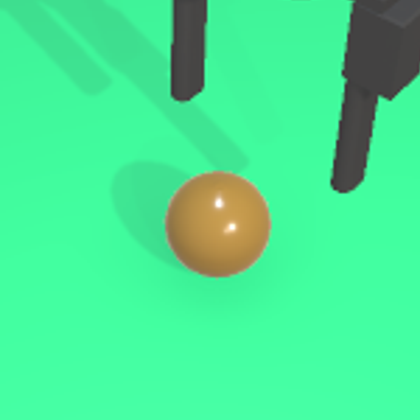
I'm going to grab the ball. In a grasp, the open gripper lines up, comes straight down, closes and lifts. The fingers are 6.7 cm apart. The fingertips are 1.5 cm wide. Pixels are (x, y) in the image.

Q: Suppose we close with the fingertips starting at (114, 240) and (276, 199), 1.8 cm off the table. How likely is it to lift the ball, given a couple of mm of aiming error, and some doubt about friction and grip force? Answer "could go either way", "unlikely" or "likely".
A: likely
